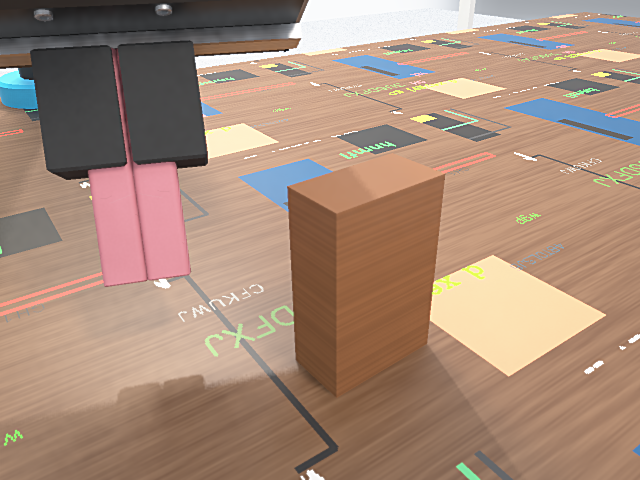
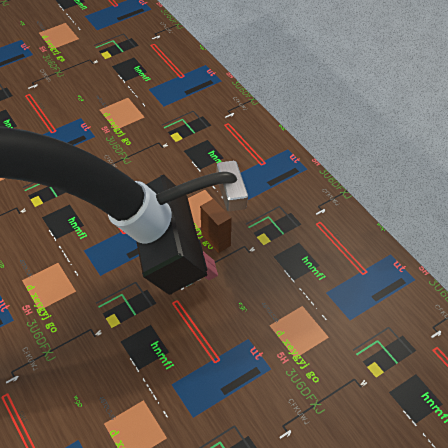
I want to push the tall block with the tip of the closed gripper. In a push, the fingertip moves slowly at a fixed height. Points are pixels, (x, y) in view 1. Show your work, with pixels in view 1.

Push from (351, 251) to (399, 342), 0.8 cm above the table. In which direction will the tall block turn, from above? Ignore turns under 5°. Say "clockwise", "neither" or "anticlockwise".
Center of mass: (364, 273)
Looking along the push, its line passes 1.1 cm left of the center of mass.
Pushing on the left turns it clockwise.
Answer: clockwise
